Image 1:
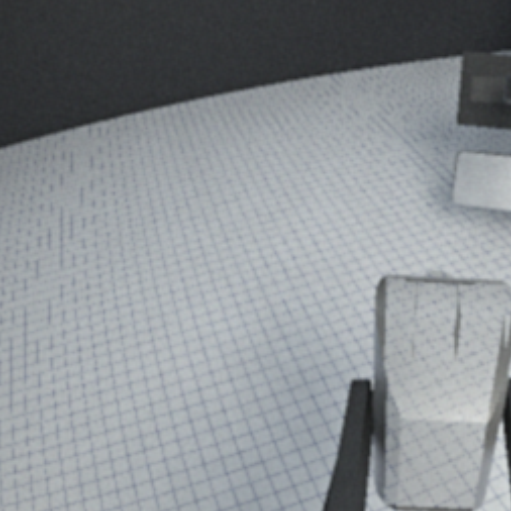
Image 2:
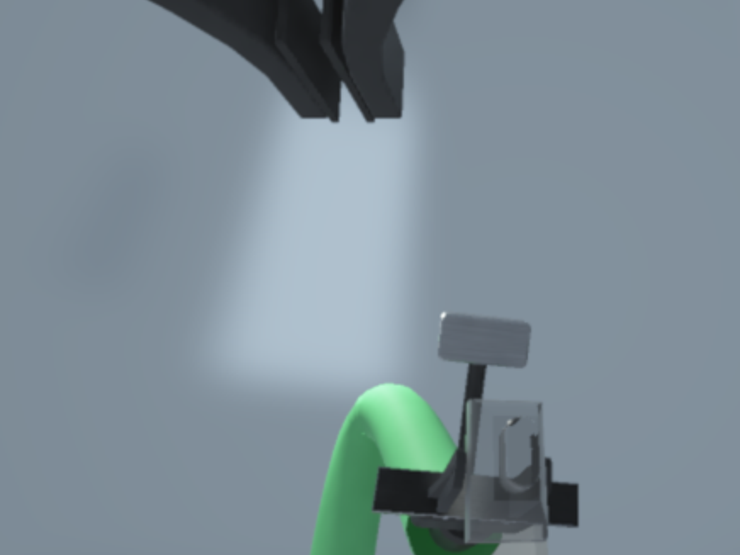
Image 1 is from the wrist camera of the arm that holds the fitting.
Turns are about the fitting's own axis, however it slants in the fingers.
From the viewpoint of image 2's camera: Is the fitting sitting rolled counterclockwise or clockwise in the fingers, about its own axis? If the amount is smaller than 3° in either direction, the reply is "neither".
Counterclockwise
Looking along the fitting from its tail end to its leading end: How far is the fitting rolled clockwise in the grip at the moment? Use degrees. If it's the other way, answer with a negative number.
5
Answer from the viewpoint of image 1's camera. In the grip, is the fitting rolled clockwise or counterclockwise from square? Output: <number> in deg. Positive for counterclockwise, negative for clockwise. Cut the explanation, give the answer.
-5
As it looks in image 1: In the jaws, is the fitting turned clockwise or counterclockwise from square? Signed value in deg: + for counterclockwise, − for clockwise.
-5
